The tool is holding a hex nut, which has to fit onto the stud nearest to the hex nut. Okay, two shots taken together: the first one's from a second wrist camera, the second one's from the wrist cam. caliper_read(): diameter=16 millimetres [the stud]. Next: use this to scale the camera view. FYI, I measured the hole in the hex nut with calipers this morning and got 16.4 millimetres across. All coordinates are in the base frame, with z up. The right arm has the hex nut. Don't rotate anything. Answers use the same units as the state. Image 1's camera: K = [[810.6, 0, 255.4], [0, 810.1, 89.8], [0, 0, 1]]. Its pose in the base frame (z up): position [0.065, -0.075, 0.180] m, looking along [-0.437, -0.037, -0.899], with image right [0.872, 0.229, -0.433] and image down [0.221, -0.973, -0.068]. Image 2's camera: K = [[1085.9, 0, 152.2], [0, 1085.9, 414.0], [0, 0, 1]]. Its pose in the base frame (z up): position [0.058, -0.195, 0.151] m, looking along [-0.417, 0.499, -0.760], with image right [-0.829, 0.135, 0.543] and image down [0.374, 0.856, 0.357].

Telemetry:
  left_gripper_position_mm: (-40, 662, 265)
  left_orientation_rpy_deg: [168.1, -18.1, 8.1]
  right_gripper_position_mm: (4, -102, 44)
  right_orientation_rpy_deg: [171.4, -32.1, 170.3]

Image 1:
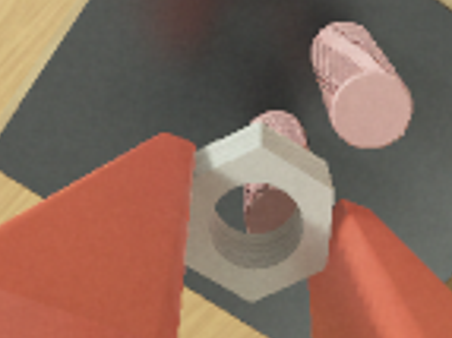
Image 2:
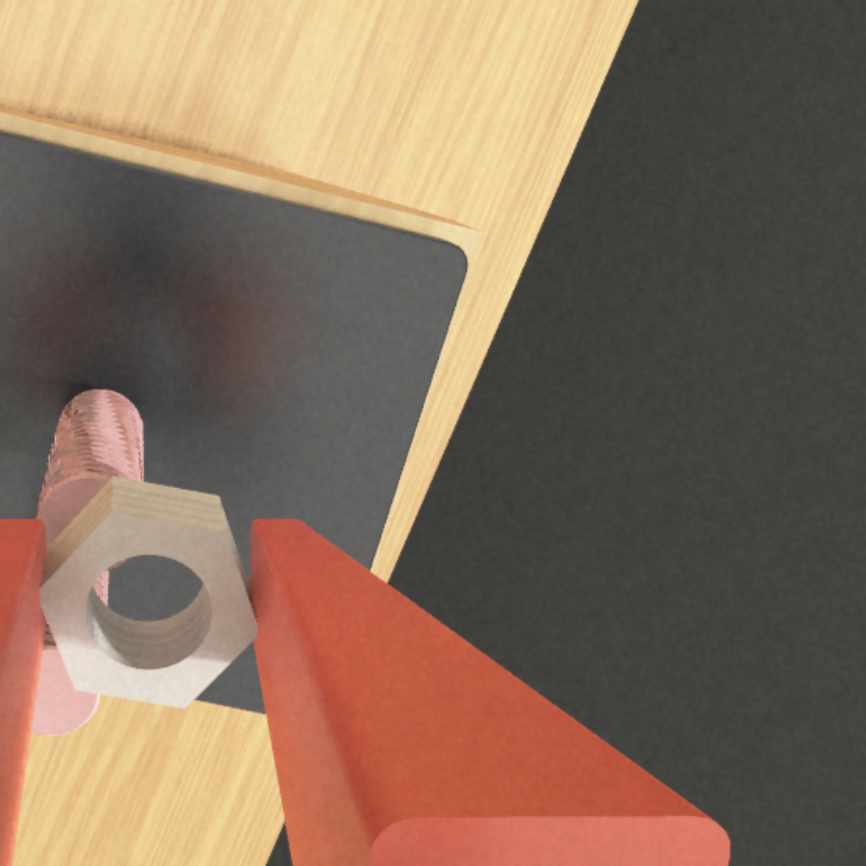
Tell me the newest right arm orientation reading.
[171.4, -32.1, 170.3]
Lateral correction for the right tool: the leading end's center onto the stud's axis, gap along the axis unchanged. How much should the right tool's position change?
(6, -6, -5)
